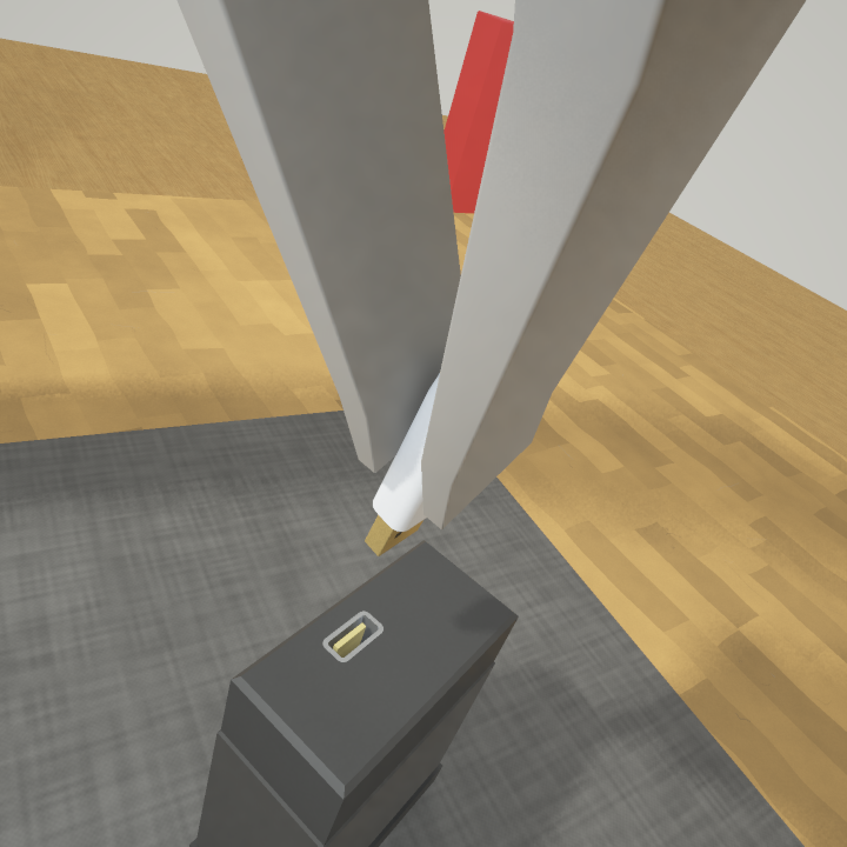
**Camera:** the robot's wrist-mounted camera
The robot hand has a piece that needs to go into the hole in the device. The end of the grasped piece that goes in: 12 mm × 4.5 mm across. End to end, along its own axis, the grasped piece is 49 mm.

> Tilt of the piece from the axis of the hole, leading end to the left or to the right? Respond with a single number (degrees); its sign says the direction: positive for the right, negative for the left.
-6.4

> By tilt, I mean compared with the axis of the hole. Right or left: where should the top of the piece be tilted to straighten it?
left

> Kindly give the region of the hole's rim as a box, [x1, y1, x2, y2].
[326, 614, 379, 658]

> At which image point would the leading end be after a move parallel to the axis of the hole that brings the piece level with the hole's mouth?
[356, 634]

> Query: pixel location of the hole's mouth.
[353, 635]

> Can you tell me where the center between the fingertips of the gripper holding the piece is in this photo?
[445, 450]

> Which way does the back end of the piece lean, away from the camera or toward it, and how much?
Toward the camera, 9.0 degrees.

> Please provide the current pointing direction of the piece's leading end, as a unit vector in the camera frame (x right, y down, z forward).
[-0.36, 0.66, 0.66]

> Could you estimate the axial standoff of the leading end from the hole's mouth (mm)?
33.4

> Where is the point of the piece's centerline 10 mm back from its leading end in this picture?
[407, 508]

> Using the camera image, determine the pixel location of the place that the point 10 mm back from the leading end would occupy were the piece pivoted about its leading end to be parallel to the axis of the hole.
[403, 500]

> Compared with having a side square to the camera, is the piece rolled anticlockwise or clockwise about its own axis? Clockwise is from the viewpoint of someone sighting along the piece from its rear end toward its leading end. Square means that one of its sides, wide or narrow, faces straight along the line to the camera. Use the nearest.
Clockwise

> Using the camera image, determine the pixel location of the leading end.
[391, 535]
